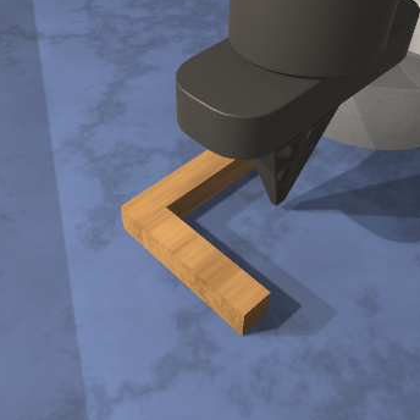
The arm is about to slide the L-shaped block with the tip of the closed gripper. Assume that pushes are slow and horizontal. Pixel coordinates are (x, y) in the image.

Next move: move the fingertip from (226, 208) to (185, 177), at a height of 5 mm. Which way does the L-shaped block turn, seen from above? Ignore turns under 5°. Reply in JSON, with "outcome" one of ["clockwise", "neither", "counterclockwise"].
{"outcome": "counterclockwise"}
